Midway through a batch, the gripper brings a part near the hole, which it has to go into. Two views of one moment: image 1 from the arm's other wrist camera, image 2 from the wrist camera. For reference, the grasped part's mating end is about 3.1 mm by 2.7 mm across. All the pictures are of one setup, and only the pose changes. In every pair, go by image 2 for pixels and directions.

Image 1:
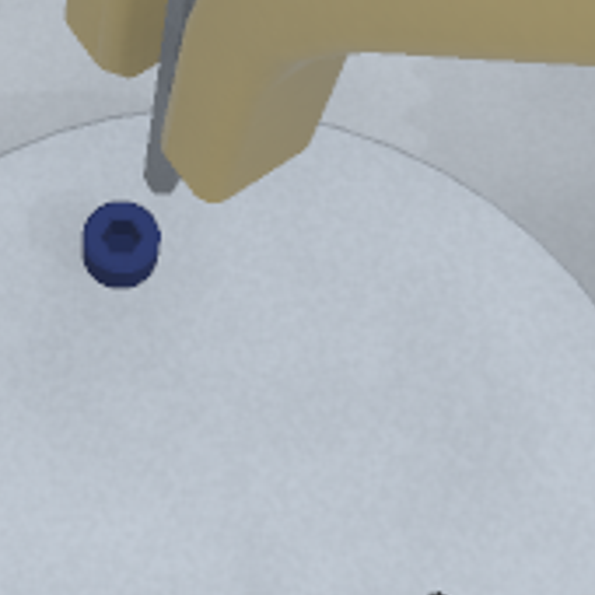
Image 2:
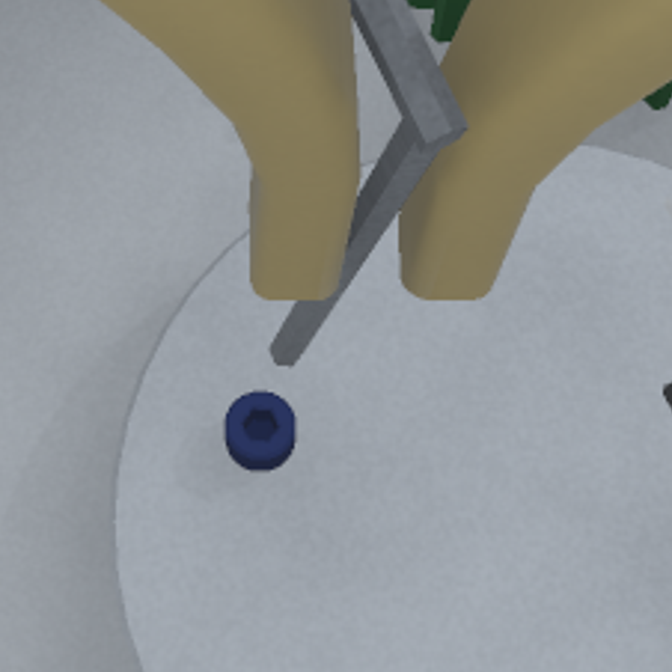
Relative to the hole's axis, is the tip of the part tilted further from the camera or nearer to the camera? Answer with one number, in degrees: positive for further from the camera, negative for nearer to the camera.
6
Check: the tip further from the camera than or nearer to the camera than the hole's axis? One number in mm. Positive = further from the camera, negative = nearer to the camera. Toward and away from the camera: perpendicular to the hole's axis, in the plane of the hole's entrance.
2
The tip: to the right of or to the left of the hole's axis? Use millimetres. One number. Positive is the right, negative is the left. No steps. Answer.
2
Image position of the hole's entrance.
[260, 424]
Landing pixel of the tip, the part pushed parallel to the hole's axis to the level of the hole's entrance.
[282, 405]

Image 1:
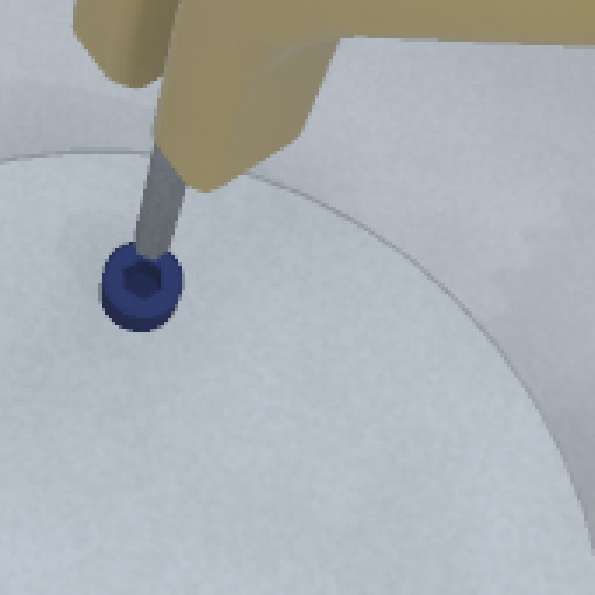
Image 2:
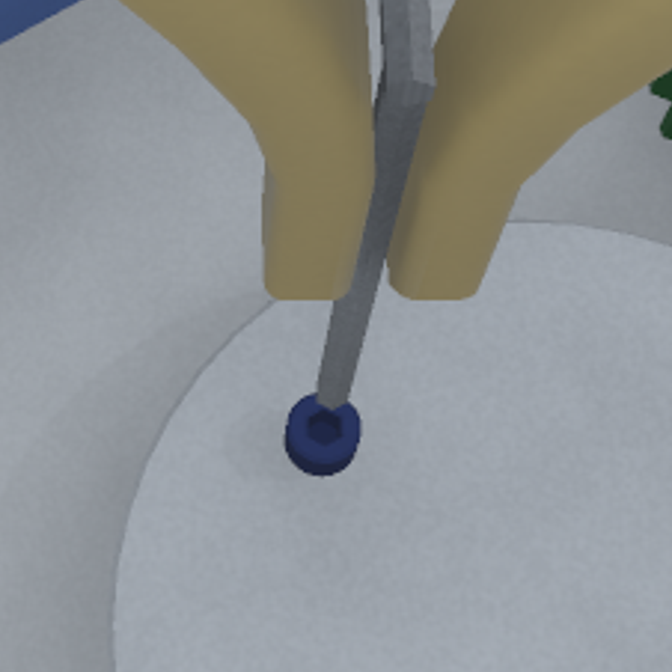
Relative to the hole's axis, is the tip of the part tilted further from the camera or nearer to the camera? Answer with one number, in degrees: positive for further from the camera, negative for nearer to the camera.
0
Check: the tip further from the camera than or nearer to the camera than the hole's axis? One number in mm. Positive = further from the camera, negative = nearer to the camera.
0
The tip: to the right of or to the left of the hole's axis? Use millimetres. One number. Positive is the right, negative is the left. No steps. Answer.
0
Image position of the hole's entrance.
[324, 426]
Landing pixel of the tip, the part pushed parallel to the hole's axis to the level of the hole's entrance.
[324, 426]

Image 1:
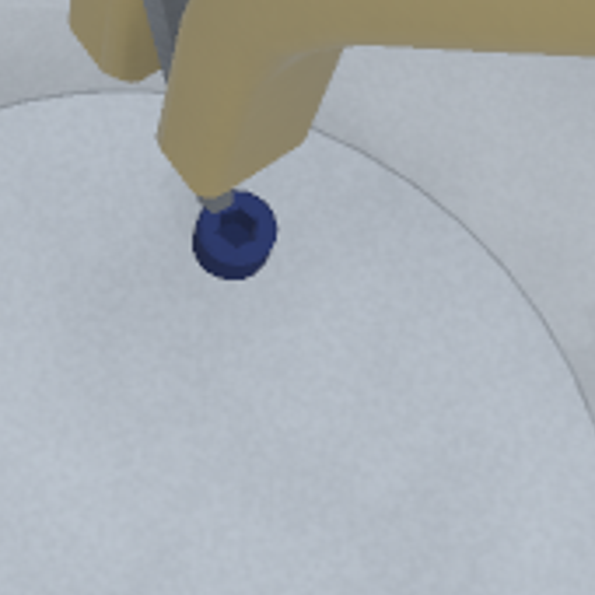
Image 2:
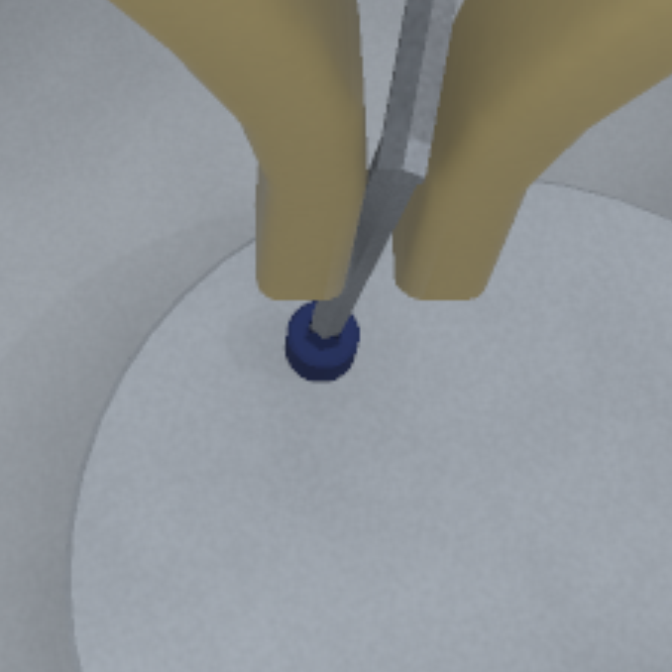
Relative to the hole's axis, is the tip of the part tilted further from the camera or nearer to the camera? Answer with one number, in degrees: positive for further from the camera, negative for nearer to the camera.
11
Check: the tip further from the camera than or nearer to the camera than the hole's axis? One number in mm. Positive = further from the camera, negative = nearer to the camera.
-4
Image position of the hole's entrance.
[323, 331]
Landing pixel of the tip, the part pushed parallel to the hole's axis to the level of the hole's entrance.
[318, 365]

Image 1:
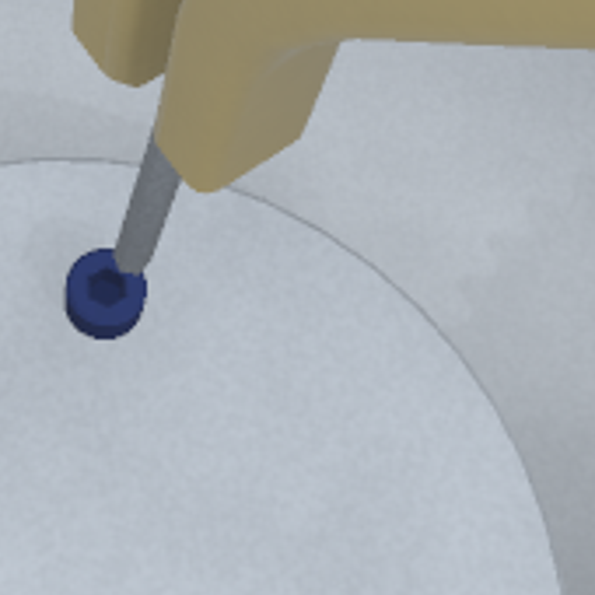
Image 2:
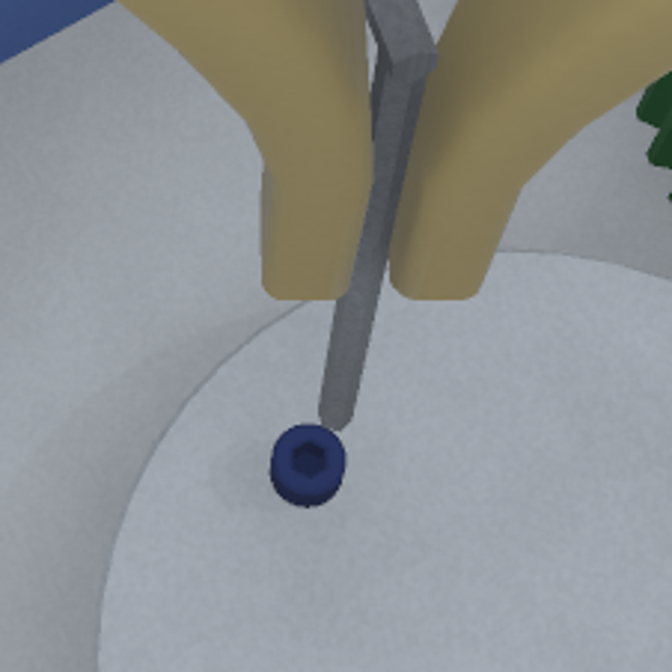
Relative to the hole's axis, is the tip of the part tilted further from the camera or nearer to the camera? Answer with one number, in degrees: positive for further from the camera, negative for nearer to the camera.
-4
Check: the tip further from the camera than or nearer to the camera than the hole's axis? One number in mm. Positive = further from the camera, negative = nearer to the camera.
1
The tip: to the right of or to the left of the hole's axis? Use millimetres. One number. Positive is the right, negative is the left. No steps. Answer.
1
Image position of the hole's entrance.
[309, 458]
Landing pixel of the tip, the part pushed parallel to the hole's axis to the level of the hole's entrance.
[326, 451]

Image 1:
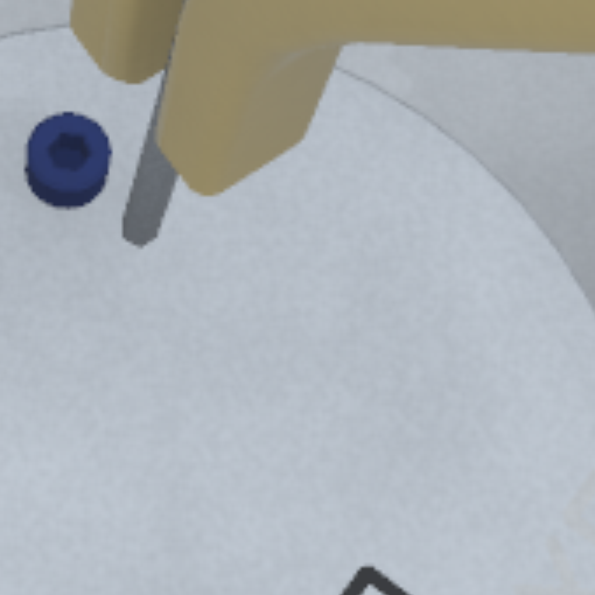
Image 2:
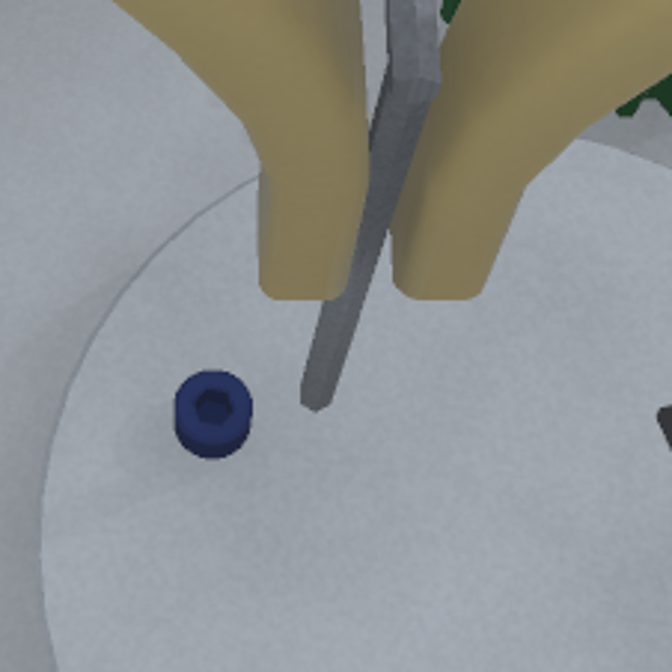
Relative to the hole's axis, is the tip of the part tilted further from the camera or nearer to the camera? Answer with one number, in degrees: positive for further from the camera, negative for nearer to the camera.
0
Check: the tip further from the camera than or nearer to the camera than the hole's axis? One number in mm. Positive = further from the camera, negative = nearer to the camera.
2
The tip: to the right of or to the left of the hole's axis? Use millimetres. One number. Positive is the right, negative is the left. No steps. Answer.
9
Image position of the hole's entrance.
[213, 405]
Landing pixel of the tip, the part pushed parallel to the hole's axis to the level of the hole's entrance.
[314, 397]
